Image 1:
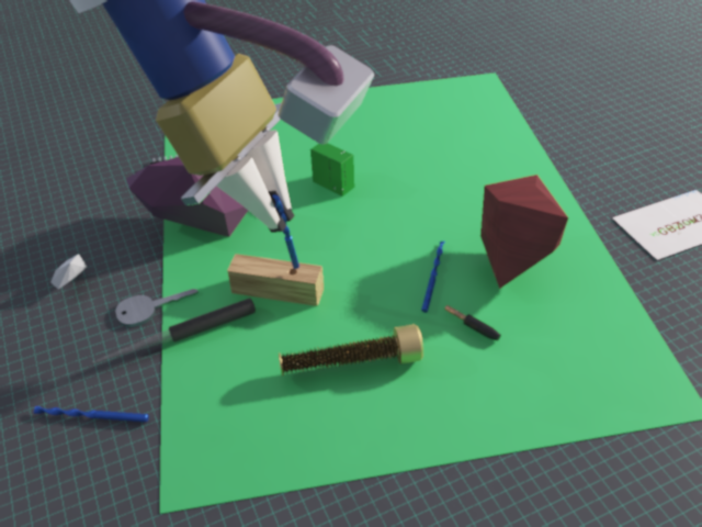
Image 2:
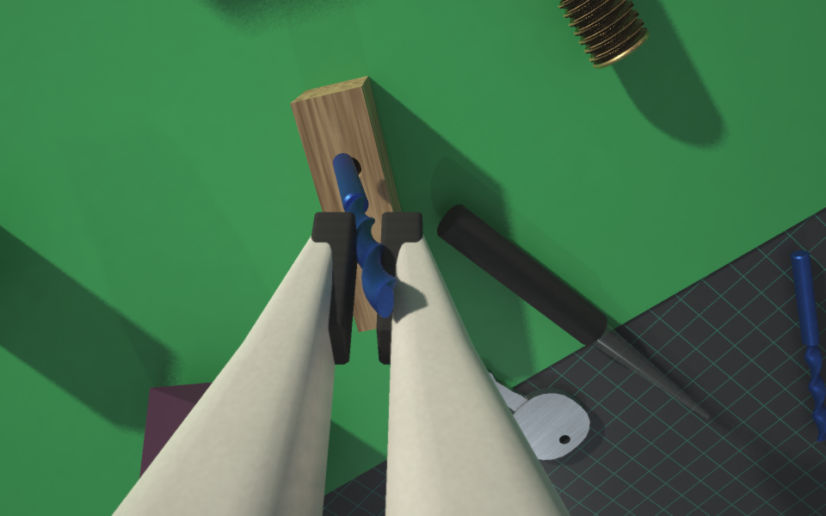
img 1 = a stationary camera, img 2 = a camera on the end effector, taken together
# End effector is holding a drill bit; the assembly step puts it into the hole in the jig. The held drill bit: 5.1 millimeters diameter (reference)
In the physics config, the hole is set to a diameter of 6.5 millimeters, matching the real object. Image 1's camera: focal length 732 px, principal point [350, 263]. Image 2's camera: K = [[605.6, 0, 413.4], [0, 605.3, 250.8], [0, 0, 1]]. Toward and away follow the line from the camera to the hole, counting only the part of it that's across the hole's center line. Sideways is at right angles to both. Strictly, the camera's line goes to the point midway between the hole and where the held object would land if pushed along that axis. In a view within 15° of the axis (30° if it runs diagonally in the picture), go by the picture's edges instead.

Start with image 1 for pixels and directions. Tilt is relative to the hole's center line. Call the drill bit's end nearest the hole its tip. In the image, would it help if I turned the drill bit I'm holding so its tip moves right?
No

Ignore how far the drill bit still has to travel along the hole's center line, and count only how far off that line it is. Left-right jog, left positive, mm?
3.0 mm

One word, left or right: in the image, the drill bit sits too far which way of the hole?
right

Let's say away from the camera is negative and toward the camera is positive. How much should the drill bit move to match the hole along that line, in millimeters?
-1.1 mm

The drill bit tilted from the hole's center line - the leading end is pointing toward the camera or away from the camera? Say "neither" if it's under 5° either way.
Away

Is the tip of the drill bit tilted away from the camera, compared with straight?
Yes
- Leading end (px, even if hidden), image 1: [296, 266]
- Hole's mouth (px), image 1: [292, 271]
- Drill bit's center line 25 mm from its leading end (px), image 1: [290, 245]
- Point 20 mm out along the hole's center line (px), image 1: [290, 251]
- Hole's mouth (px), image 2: [348, 169]
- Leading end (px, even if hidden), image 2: [343, 162]
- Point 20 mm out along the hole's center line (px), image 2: [340, 191]
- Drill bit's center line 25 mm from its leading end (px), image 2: [352, 192]
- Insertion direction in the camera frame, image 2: [0.00, -0.38, 0.92]
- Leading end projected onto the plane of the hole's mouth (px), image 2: [345, 157]
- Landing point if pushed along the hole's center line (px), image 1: [296, 272]
